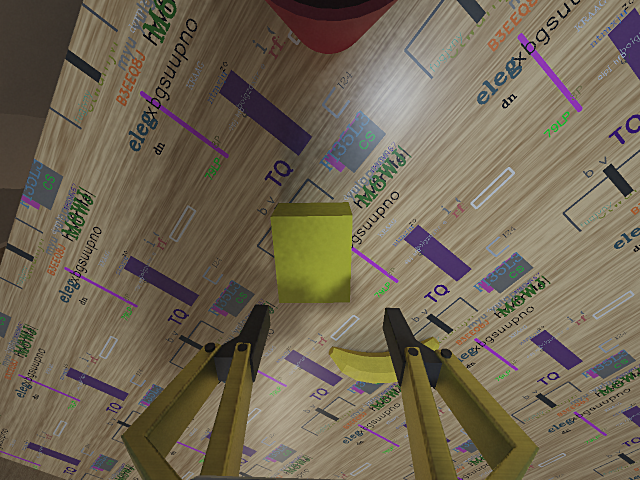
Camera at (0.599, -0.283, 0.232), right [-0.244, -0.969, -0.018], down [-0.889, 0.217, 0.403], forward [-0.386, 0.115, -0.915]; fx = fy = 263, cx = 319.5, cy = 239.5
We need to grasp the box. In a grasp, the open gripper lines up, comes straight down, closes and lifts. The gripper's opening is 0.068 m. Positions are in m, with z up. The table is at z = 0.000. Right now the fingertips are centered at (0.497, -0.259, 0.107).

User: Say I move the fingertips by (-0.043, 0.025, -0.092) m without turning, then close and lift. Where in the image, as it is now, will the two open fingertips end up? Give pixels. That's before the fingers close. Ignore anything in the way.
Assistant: (277, 292) and (346, 293)

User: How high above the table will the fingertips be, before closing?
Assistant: 0.015 m

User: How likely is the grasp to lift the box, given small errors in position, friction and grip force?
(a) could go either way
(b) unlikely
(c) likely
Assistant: a

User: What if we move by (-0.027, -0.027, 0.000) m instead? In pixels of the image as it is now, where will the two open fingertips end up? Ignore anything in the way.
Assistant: (324, 341) and (433, 344)

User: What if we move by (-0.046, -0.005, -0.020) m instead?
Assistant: (301, 345) and (394, 347)

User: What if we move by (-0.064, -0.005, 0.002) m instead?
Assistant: (306, 389) and (406, 392)

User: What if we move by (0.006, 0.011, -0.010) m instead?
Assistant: (253, 301) and (362, 304)
